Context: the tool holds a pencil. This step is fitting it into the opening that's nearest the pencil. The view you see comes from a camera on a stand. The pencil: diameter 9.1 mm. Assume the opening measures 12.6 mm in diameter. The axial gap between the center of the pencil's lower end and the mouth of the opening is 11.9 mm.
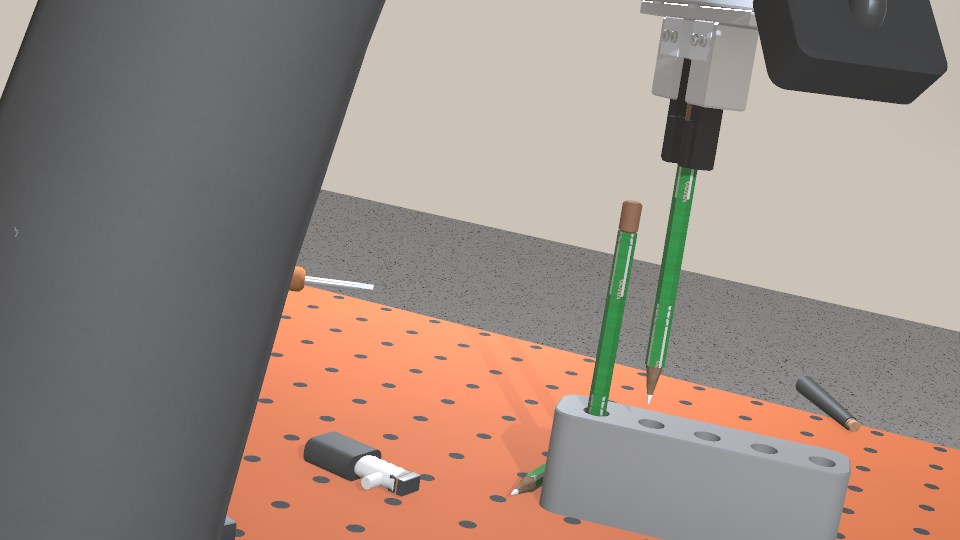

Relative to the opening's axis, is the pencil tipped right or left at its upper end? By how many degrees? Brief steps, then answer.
Bottom at (648,403)
50 mm back along its center line: (665,298)
If it were straight, that would be at (667,299)
The difference has a component of 1.8 px left
At about 2.23 px/mm, that's 1.8 / 2.23 = 0.8 mm
Its upper end leans asin(0.8 / 50) = 1° that way, so its bottom points right
Final answer: left, 1°

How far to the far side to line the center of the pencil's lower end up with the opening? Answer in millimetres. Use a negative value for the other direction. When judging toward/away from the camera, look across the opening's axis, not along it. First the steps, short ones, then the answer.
Bottom at (648,403), opening at (651,423)
Gap along the axis ≈ 11.9 mm
Pushed straight in, it lands at (643,427)
Its miss has a component of 5.3 px to the near side
Scale that way ≈ 0.67 px/mm
Offset = 5.3 / 0.67 = 7.9 mm
Final answer: +7.9

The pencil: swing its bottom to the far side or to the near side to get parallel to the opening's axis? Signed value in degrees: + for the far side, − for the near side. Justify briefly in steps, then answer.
If it were straight, the pencil would be seen about 73° from end-on
It's seen about 75° from end-on
Its upper end leans 75 - 73 = 2° to the far side, so its bottom points to the near side
Final answer: +2
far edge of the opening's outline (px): (652,419)
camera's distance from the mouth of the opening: 64.5 cm
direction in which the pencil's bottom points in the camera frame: [-0.14, 0.97, 0.19]
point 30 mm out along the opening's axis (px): (662,363)
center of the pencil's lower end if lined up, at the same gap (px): (655,400)
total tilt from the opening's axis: 2°
